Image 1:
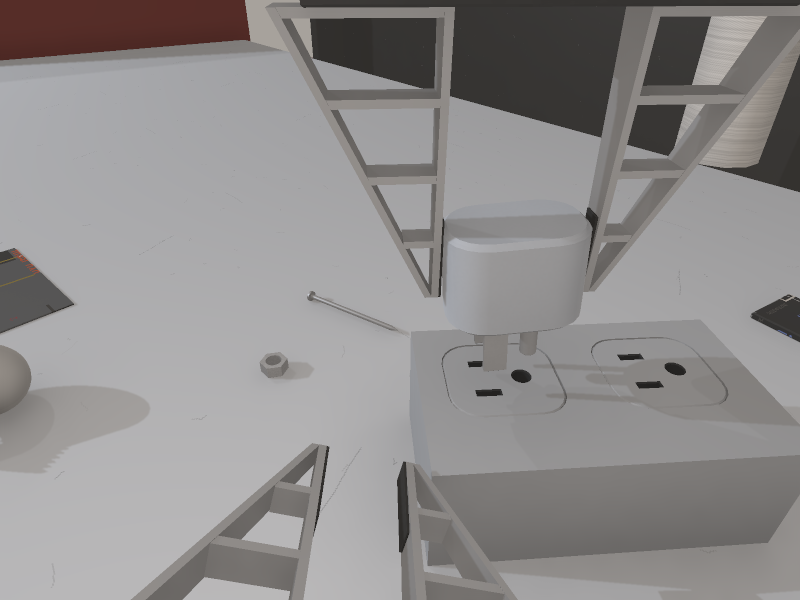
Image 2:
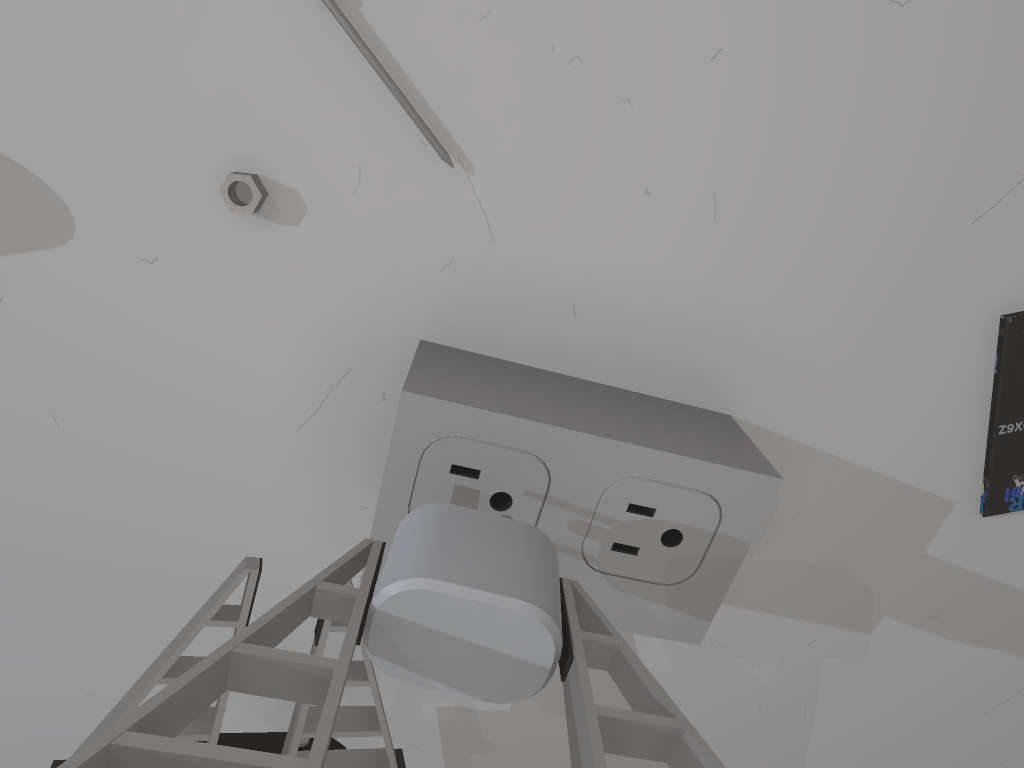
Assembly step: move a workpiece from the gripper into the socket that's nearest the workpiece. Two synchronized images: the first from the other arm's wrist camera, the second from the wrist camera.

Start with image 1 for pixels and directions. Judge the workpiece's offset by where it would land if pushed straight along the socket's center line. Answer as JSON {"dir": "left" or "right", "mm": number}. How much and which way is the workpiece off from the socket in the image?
{"dir": "right", "mm": 0.6}
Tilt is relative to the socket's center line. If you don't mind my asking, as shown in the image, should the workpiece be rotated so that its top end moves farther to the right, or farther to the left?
Its top end should move 4° farther to the right.
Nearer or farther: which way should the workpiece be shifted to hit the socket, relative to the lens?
Nearer
